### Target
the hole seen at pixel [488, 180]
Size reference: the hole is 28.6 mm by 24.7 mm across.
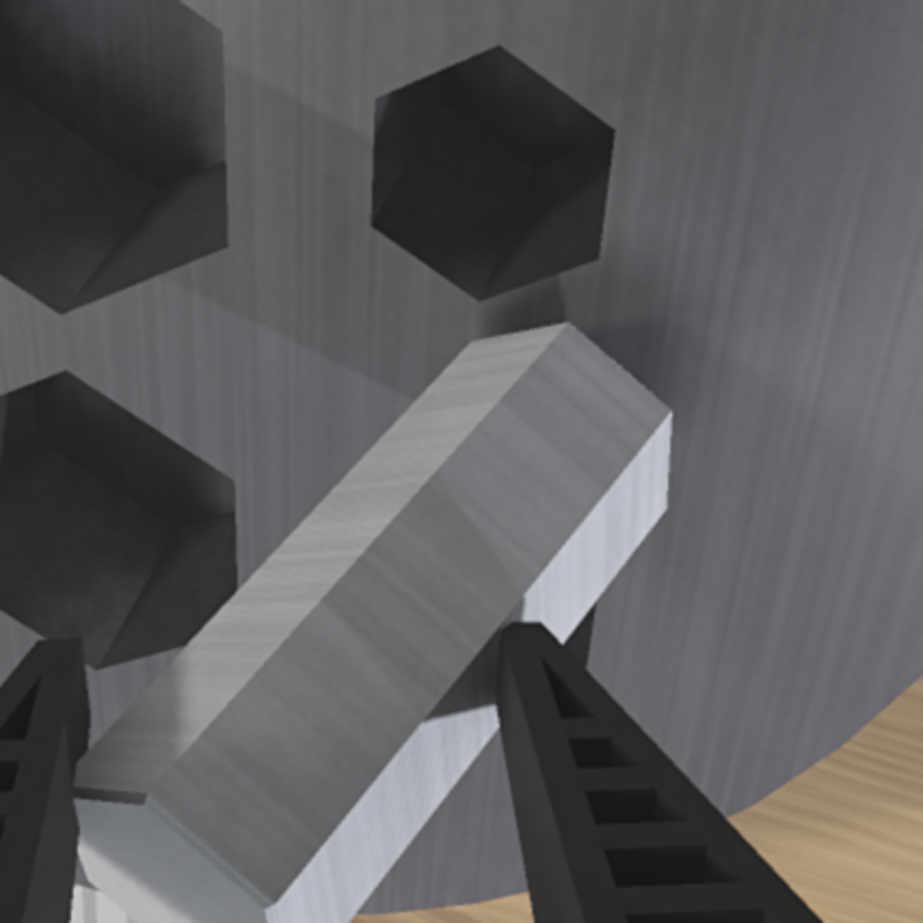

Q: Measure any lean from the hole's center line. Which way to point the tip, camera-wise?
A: Away from the camera.

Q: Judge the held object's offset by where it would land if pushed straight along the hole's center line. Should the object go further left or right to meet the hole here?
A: left

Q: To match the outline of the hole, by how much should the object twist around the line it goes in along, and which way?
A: Clockwise, 2.9°.

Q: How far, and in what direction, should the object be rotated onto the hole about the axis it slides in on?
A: 2.9 degrees clockwise

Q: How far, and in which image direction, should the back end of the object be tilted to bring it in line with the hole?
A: 16.6° to the right

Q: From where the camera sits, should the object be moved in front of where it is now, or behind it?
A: in front
